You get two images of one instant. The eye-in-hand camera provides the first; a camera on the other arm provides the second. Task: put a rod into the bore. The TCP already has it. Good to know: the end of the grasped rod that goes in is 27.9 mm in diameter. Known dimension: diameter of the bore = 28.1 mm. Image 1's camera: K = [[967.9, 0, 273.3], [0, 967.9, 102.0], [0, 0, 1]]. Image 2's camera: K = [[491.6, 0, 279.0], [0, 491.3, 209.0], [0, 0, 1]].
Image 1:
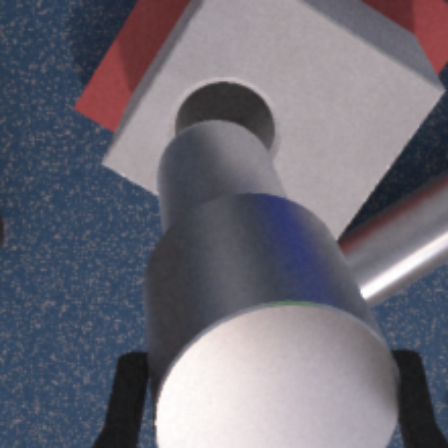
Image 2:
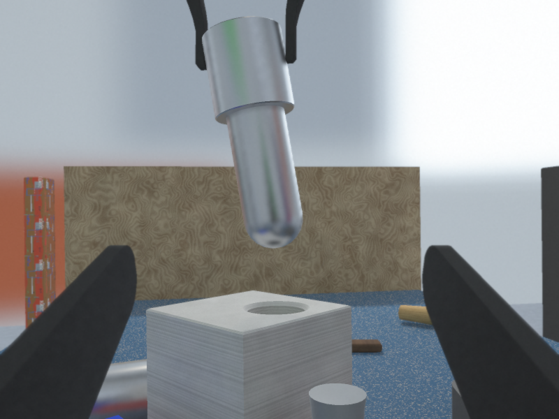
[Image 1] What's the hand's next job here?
Tilt the rod's back end 9 degrees left, pivoting on its leading end. Shift the rod 2.8 mm right and 3.5 mm to the far side. Then slide it straight in.
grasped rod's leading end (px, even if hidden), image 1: (209, 157)
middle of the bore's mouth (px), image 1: (224, 131)
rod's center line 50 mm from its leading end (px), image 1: (235, 250)
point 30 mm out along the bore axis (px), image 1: (218, 173)
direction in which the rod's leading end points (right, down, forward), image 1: [-0.16, -0.32, 0.93]
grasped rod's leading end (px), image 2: (278, 247)
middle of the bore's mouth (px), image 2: (276, 307)
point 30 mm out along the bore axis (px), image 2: (275, 244)
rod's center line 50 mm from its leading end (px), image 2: (260, 143)
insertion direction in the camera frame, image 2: [0.01, 1.00, 0.00]
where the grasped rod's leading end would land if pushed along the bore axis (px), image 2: (279, 309)
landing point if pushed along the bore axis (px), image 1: (216, 118)
